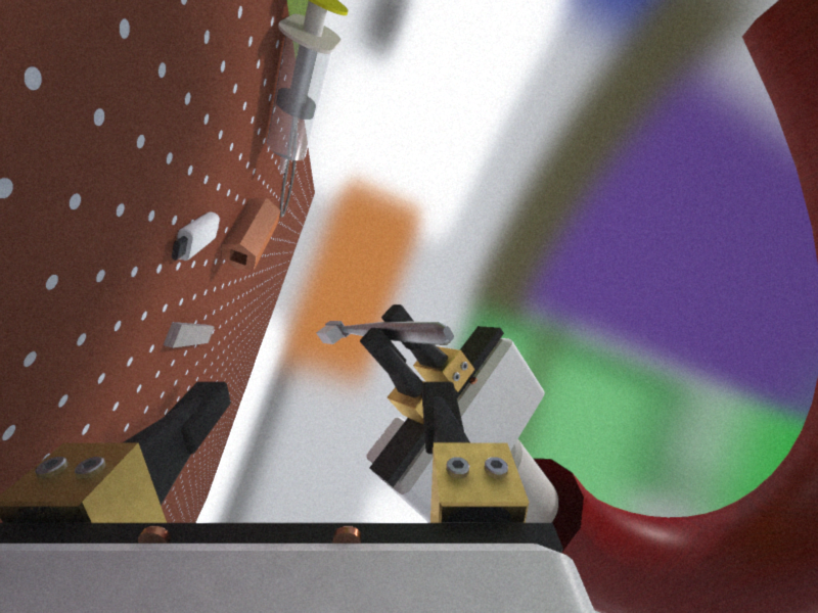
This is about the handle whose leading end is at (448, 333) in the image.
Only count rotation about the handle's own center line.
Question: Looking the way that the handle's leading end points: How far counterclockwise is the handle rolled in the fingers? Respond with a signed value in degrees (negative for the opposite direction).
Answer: +9.0

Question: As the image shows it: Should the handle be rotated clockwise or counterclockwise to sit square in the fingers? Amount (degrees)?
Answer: Counterclockwise, 9.0°

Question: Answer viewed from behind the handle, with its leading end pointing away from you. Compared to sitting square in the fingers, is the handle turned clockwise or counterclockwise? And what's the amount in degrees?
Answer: Counterclockwise, 9.0°
